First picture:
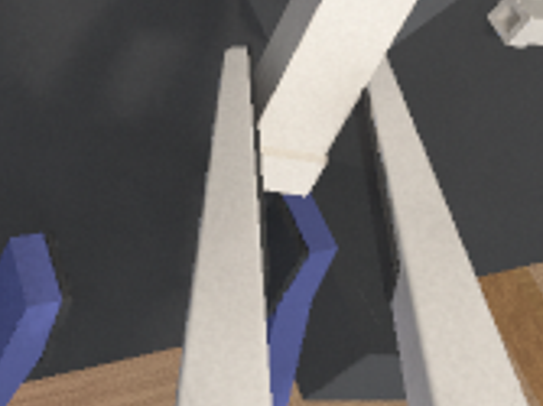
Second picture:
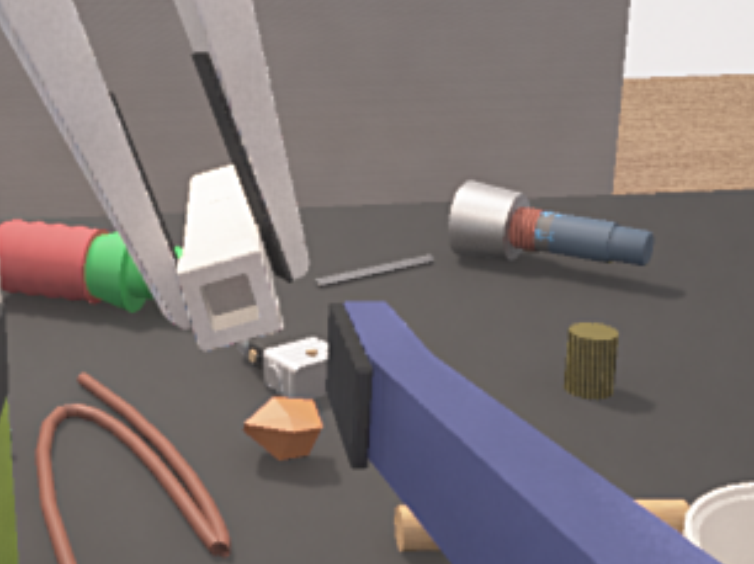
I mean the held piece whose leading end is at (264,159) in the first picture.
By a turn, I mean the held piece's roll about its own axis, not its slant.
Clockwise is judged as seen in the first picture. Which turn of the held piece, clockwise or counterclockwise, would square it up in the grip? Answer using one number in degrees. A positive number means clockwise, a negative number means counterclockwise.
4
